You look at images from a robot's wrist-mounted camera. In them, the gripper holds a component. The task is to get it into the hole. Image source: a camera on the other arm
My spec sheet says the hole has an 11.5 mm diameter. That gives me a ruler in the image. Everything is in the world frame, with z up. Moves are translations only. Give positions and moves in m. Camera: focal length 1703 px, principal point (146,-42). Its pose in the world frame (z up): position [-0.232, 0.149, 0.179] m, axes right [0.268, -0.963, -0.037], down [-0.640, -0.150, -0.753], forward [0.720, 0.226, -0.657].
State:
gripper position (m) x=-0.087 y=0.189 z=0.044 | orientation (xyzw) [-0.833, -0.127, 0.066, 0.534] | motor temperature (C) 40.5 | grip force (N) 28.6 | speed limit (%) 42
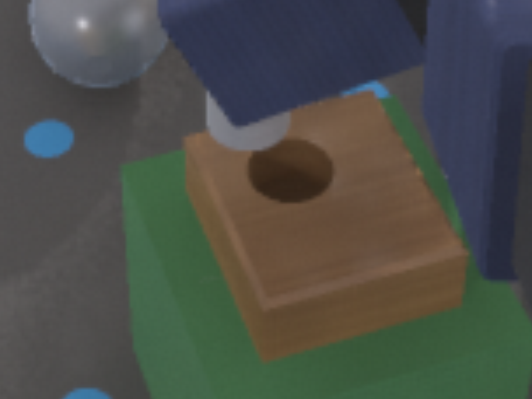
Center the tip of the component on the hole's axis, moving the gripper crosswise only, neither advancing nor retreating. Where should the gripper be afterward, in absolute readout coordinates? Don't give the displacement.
x=-0.086 y=0.184 z=0.044
